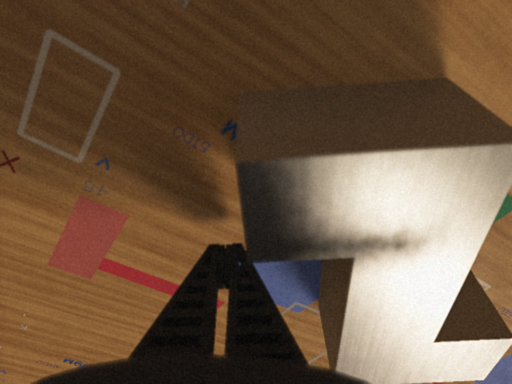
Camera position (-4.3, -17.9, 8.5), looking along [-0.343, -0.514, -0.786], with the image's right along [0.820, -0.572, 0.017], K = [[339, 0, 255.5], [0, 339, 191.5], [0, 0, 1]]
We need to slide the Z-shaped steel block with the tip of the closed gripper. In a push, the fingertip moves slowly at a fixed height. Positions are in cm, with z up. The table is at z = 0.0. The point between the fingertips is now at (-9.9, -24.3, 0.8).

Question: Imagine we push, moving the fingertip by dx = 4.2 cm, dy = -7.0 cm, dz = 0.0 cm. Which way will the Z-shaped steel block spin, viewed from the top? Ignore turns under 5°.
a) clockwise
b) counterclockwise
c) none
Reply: b

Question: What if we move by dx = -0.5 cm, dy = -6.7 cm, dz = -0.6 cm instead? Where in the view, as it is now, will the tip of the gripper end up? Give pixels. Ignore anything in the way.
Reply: (308, 324)

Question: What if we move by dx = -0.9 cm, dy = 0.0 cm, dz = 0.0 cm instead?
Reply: (205, 259)
